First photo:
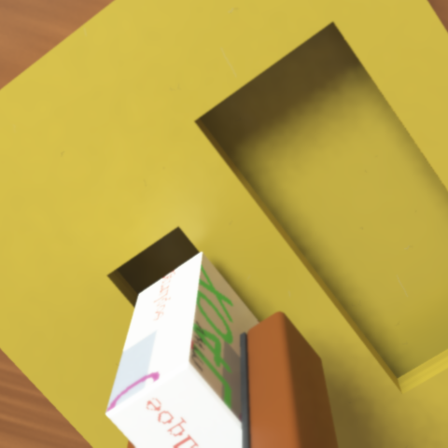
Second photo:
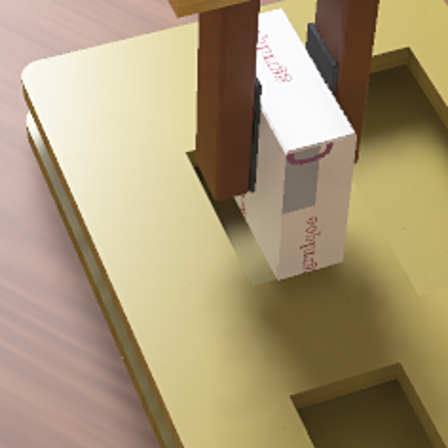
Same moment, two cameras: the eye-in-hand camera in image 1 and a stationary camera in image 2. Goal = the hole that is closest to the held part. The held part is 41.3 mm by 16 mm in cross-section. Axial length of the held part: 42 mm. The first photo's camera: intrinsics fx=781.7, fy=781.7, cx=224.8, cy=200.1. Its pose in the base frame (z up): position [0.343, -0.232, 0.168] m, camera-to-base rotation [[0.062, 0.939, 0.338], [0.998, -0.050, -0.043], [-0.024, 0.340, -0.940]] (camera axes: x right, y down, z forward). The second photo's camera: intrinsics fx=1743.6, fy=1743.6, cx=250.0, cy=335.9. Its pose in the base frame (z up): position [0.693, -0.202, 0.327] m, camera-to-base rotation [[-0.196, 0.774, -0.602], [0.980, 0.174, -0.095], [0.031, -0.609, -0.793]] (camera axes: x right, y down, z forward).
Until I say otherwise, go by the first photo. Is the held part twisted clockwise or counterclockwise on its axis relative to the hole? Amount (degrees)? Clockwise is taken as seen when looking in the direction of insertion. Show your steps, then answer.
Across its leading end, its midline runs from x=202, y=363 to x=260, y=326
Matched to the hole, that would run from x=202, y=363 to x=260, y=326
So it's rolled about 0°
Answer: 0°

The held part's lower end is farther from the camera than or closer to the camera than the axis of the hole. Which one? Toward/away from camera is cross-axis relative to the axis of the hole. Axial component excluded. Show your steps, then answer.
The first photo: leading end at x=231, y=345, hole at x=206, y=328
The second photo: leading end at x=275, y=208, hole at x=255, y=207
Let g be the gap along the axis, d the offset away from the first photo's camera, and s the offset to the right in the first photo
s ≈ 5.4 mm
In the first photo it looks 2.9 mm out along the axis: 0.49 g + 0.87 d - 0.03 s = 2.9
In the second photo it looks 0.0 mm out along the axis: 0.67 g - 0.72 d - 0.2 s = 0.0
Solving: g = 3.4 mm, d = 1.6 mm
Answer: Farther
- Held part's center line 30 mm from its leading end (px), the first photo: x=228, y=434
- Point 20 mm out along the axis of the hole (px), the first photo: x=201, y=381
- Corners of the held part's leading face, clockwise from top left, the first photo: x=143, y=293, x=201, y=253, x=315, y=394, x=258, y=429
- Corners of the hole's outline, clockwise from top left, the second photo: x=185, y=152, x=257, y=133, x=328, y=264, x=252, y=286
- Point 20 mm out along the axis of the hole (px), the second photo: x=258, y=147
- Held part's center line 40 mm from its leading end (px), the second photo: x=283, y=83
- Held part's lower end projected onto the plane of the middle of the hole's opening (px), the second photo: x=275, y=217
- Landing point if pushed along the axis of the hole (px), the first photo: x=231, y=337

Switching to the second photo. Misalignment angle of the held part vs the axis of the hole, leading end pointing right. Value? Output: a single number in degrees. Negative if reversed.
0

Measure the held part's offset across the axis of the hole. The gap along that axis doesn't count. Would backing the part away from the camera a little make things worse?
No
